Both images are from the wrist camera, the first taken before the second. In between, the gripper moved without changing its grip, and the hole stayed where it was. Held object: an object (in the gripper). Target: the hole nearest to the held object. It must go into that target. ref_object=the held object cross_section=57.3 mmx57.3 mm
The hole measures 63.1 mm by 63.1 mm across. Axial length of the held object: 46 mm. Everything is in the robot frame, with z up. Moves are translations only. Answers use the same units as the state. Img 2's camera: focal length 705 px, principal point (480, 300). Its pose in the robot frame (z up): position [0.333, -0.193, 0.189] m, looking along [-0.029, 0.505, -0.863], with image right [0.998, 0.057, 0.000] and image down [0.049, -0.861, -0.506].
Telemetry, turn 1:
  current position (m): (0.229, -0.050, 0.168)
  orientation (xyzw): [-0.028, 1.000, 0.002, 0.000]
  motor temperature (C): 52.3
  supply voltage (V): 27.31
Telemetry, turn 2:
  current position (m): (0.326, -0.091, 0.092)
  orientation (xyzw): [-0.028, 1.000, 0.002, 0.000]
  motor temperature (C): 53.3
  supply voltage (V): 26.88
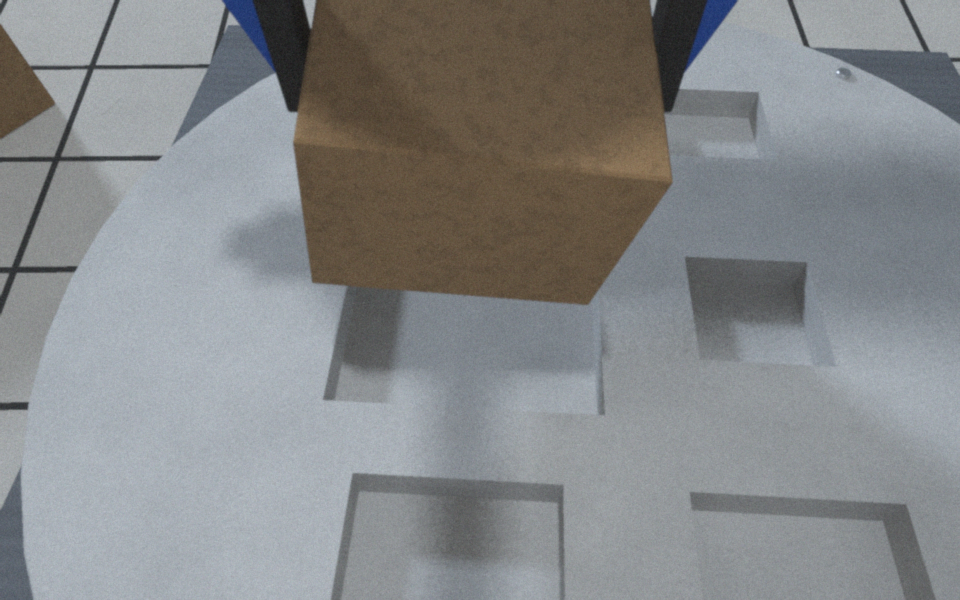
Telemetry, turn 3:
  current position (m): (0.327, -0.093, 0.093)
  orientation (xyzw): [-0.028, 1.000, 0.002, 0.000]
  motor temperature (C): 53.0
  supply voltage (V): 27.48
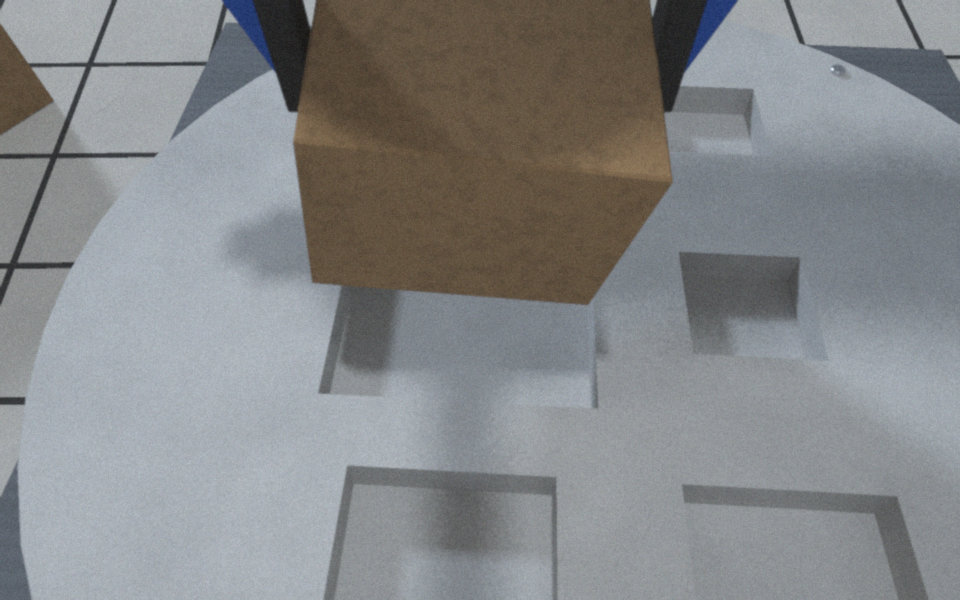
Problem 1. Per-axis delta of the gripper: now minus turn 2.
(0.001, -0.002, 0.001)

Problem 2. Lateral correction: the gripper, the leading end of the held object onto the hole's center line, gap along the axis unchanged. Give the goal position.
(0.329, -0.101, 0.094)
